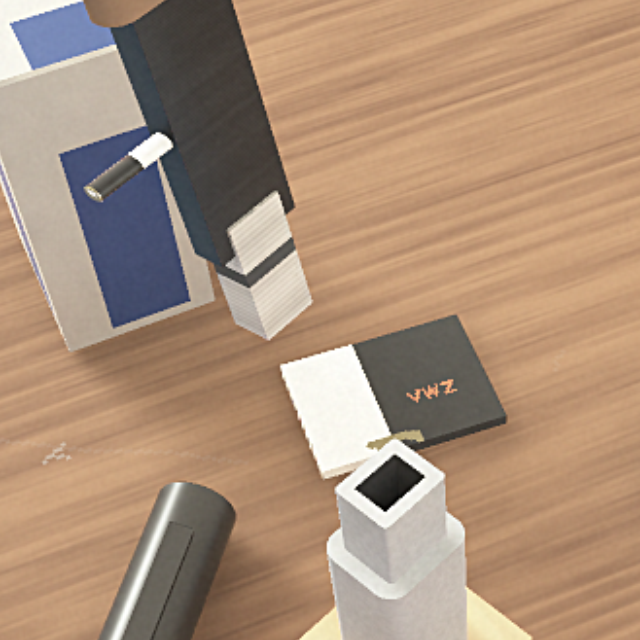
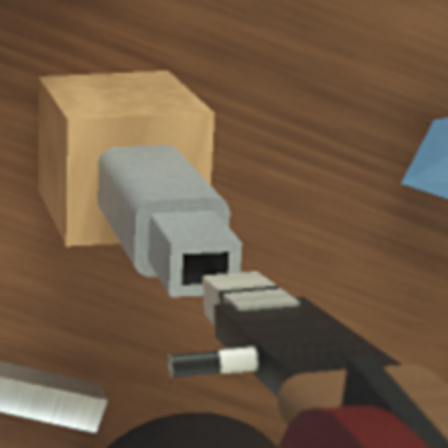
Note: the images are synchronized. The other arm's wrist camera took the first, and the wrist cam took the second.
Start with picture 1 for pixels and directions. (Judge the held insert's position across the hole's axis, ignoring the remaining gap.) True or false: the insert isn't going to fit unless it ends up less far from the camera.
True
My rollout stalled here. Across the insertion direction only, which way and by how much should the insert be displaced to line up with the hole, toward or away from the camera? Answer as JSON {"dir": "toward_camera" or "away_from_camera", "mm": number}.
{"dir": "toward_camera", "mm": 3}
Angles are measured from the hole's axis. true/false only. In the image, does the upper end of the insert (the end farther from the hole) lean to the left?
true
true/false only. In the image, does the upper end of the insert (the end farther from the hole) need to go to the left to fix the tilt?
false
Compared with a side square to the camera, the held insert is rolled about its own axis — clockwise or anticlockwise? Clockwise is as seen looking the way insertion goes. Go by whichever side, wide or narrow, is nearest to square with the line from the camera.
anticlockwise
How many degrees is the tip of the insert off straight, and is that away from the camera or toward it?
7°, toward the camera
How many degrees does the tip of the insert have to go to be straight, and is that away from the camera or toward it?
7°, away from the camera
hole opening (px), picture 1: (390, 482)
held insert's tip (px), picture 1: (274, 314)
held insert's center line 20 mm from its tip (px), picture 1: (215, 141)
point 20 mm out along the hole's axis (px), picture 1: (378, 362)
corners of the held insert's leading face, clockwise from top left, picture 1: (236, 325), (280, 287), (313, 303), (268, 341)
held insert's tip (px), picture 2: (229, 292)
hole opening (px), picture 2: (205, 268)
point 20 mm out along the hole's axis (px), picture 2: (255, 335)
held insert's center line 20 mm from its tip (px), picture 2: (293, 344)
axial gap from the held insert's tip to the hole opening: 25 mm
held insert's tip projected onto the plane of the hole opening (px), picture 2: (169, 213)
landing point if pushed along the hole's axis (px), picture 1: (302, 470)
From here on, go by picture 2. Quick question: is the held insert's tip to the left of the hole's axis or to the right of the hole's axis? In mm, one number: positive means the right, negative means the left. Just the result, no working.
-6
